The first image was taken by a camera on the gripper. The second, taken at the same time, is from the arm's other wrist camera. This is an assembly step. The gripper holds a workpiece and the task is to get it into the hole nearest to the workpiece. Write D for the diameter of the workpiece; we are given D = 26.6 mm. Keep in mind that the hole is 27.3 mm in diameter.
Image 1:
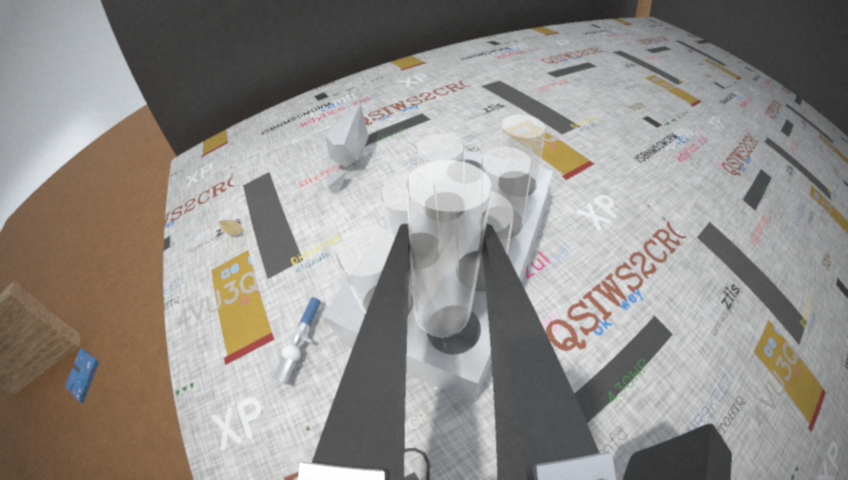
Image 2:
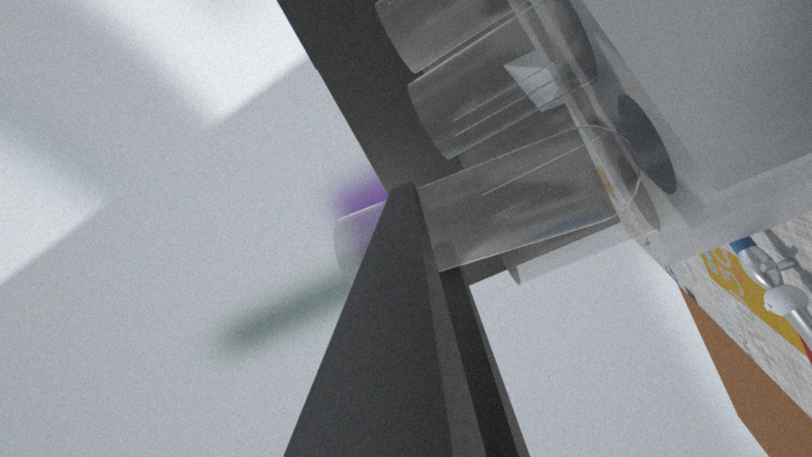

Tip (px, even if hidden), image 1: (441, 322)
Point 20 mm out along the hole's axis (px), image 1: (452, 311)
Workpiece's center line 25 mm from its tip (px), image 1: (443, 294)
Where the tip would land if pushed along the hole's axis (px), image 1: (441, 324)
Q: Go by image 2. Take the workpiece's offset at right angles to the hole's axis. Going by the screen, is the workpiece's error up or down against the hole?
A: The error is down on the screen.
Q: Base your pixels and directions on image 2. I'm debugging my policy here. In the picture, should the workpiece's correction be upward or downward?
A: Upward
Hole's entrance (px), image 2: (645, 144)
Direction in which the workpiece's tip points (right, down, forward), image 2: [0.89, -0.32, -0.33]
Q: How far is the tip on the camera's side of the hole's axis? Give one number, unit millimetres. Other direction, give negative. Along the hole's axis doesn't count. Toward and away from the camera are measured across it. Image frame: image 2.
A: -6.4
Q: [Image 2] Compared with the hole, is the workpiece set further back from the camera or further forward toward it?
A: Further back
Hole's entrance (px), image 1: (453, 329)
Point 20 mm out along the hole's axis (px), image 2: (564, 182)
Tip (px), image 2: (635, 157)
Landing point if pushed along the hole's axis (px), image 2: (642, 154)
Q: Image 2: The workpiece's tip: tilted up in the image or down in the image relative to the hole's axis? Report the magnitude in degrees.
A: Down, 7°
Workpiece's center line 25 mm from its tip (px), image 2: (539, 191)
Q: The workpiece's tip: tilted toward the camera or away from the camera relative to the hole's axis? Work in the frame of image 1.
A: Toward
